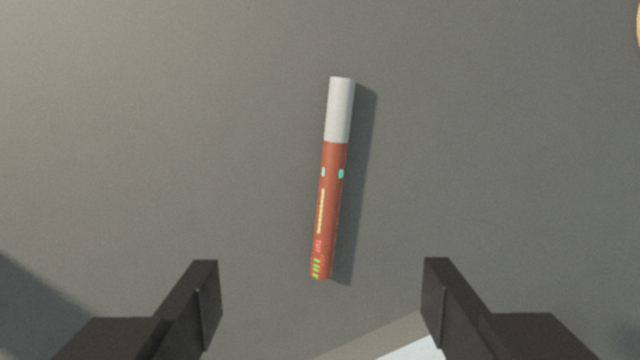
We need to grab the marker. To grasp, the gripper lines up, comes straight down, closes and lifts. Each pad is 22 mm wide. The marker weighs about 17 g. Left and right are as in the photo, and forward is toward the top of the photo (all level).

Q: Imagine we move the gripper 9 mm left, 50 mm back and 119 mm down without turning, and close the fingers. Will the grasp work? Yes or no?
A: Yes

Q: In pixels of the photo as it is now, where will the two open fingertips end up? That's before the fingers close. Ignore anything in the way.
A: (259, 256) and (356, 255)

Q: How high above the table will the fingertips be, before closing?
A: 6 mm

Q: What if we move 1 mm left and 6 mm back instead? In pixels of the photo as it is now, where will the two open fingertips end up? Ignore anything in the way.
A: (220, 302) and (418, 300)

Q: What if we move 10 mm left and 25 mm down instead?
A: (215, 254) and (382, 252)

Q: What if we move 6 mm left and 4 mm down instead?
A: (208, 281) and (403, 279)

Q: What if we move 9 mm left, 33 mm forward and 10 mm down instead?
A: (197, 192) and (396, 189)
